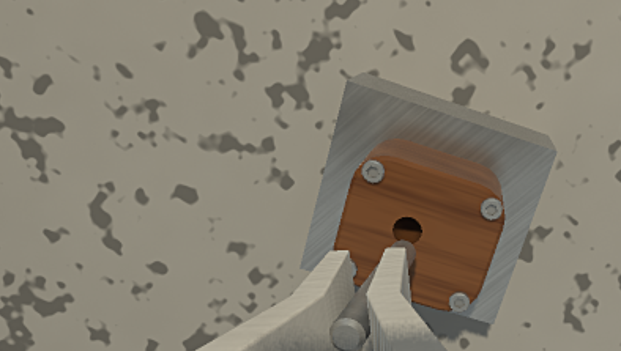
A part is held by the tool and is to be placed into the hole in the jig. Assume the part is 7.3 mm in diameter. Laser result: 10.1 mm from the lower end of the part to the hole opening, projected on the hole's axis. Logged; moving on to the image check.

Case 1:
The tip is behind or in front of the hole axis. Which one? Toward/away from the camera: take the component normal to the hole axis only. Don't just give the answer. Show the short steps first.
Tip at (403, 251), hole at (407, 230)
Gap along the axis ≈ 10.1 mm
Pushed straight in, it lands at (407, 240)
Its miss has a component of 9.0 px away from the viewer
Scale that way ≈ 3.18 px/mm
Offset = 9.0 / 3.18 = 2.8 mm
Answer: behind
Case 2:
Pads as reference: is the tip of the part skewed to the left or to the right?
right
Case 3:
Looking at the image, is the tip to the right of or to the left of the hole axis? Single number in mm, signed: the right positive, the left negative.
0.9
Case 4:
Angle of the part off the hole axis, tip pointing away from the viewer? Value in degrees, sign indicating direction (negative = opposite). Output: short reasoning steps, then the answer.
Tip at (403, 251)
50 mm back along its center line: (359, 317)
If it were straight, that would be at (378, 332)
The difference has a component of 8.7 px toward the viewer
At about 4.25 px/mm, that's 8.7 / 4.25 = 2.0 mm
Its tail end leans asin(2.0 / 50) = 2° that way, so its tip points away from the viewer
Answer: 2
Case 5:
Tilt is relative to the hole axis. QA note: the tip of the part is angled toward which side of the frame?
Right
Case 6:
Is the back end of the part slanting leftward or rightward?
It slants leftward.
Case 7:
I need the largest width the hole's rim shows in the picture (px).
30 px
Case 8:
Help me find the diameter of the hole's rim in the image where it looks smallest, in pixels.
27 px
